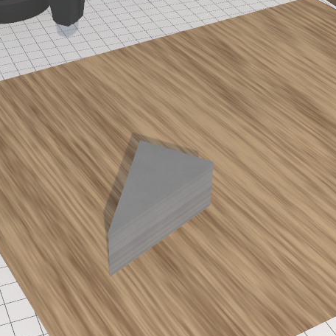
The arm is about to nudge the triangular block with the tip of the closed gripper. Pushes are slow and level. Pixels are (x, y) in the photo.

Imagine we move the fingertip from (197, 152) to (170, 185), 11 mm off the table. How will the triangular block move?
It slides along with almost no turn.
